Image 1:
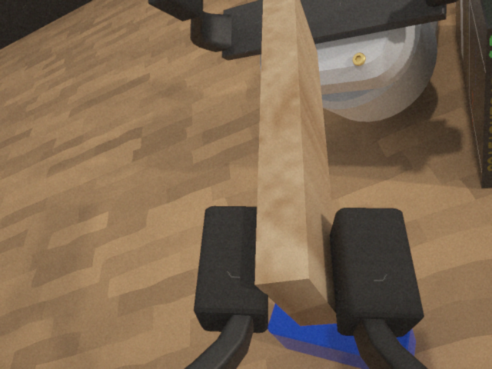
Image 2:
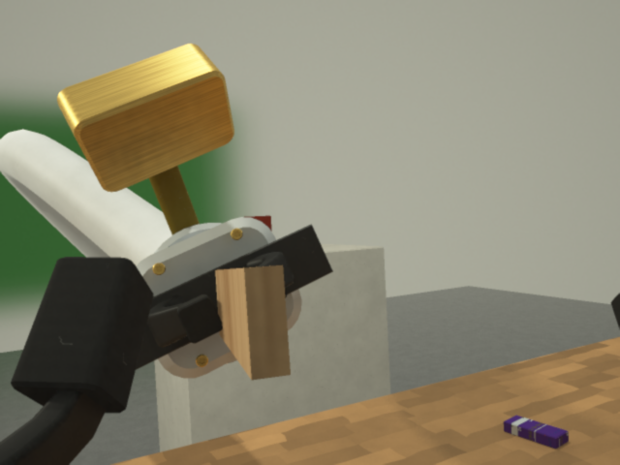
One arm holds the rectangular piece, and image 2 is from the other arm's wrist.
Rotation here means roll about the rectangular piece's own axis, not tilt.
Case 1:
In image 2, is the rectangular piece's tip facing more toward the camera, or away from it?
Toward
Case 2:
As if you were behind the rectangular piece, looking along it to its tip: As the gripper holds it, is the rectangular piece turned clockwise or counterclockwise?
Counterclockwise
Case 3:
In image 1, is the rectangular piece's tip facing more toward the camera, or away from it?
Away
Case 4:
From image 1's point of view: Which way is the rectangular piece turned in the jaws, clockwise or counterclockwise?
Counterclockwise
